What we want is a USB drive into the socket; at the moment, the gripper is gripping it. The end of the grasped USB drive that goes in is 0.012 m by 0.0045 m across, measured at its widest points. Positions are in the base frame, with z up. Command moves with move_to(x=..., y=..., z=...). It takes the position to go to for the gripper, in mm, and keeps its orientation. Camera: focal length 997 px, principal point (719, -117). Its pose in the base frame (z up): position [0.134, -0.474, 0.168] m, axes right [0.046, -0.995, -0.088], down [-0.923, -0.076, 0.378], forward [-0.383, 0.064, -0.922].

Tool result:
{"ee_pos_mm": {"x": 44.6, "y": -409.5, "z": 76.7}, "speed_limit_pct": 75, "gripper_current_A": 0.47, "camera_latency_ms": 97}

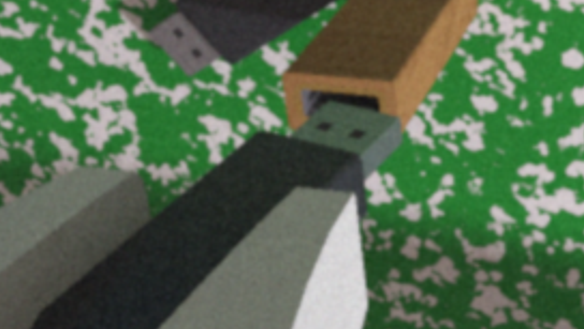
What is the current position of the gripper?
{"x": 44.6, "y": -409.5, "z": 76.7}
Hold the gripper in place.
move_to(x=44.6, y=-409.5, z=76.7)
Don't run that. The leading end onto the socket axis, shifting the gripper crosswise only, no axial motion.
move_to(x=38.3, y=-400.1, z=76.7)
